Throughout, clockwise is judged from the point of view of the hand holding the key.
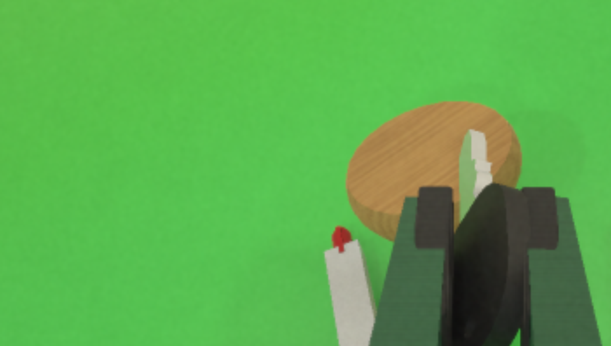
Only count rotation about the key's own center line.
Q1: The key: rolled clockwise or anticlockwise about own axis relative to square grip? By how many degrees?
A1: 24° clockwise
